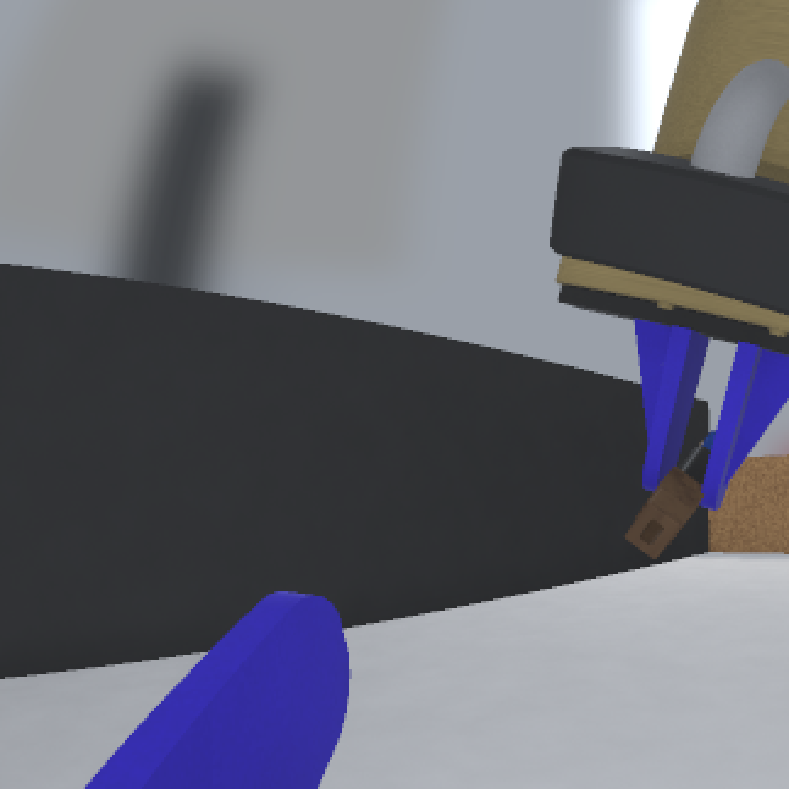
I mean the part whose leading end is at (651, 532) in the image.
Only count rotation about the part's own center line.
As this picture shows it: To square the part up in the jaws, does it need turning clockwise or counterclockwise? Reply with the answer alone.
Counterclockwise
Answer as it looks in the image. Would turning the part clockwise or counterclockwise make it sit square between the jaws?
Counterclockwise
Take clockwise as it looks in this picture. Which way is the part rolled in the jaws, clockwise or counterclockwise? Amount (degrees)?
22.3 deg clockwise
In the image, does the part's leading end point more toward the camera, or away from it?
Toward
